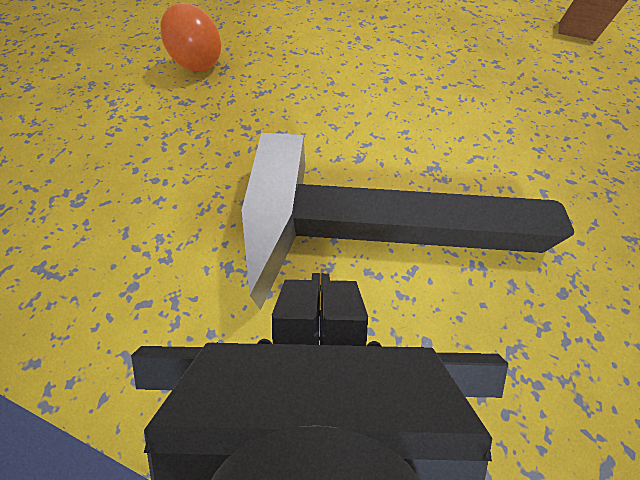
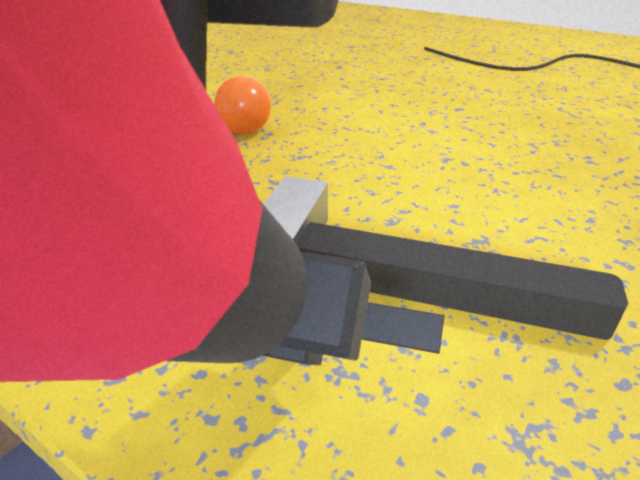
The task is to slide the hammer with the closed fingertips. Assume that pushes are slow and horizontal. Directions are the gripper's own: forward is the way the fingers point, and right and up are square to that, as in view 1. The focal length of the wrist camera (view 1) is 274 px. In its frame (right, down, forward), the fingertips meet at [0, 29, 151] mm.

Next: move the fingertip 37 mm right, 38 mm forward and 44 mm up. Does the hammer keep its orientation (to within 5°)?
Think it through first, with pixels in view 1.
The push goes from [320, 292] to [378, 207].
In view 1, it goes mostly up.
The center of mass is at [288, 202].
The push's line passes right of the center of mass.
Pushing up, right of the center of mass, turns it counterclockwise.
Answer: No.
